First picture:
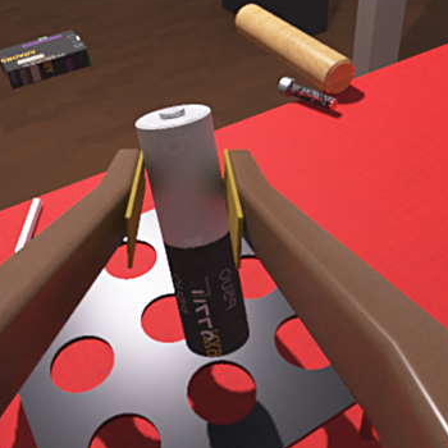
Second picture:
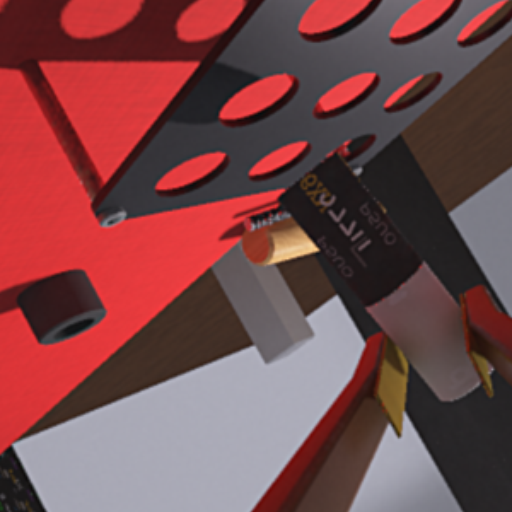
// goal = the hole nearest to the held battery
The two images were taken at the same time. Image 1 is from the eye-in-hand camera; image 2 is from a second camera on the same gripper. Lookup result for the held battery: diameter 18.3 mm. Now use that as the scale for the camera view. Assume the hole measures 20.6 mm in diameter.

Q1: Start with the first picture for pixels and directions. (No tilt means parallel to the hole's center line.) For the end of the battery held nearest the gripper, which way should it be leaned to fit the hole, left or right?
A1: right

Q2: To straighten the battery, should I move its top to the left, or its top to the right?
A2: Top to the right

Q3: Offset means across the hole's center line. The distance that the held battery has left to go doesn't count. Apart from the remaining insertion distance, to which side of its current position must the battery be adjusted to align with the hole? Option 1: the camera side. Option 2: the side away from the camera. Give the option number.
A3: 1

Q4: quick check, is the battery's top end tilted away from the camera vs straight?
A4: yes

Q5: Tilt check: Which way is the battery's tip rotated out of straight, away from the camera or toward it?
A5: The tip is rotated 18° toward the camera.
